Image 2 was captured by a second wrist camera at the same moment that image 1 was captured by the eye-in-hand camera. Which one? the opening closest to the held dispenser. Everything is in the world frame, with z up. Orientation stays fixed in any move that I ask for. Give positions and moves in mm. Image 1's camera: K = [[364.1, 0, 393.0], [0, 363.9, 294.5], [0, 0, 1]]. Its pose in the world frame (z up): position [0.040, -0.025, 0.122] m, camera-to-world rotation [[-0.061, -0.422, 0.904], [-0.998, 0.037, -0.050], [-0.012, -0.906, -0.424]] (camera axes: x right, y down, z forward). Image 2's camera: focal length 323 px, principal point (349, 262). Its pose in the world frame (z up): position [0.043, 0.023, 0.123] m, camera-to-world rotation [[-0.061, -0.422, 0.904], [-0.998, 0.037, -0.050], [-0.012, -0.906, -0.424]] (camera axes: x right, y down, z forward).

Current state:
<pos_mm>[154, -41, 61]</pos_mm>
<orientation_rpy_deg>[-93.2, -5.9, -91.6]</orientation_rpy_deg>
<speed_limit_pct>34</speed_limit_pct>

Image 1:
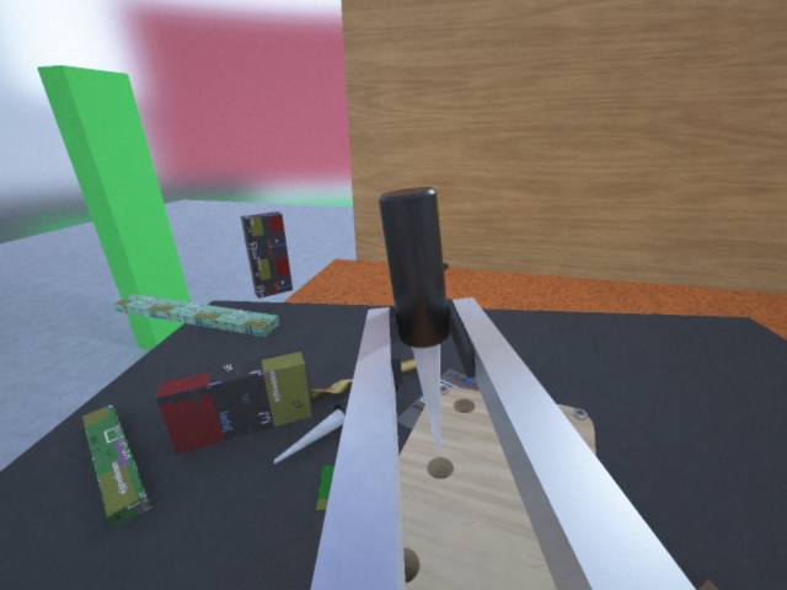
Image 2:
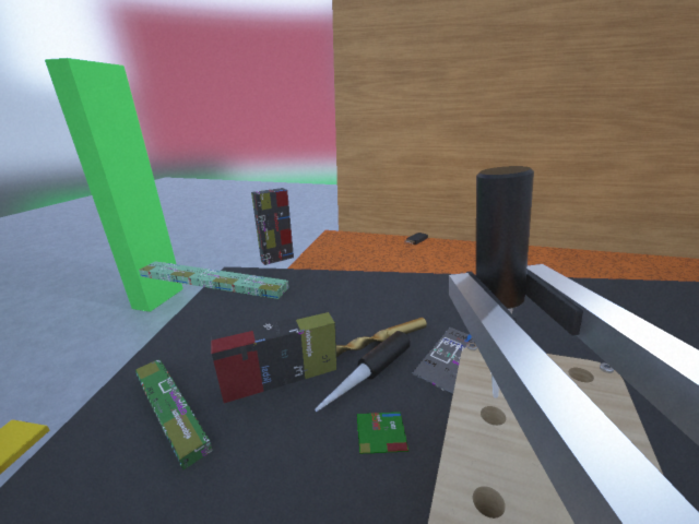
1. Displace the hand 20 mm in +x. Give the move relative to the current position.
[20, 0, 0]
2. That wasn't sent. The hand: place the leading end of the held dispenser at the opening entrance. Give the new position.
[154, -42, 48]
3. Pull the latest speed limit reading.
34%
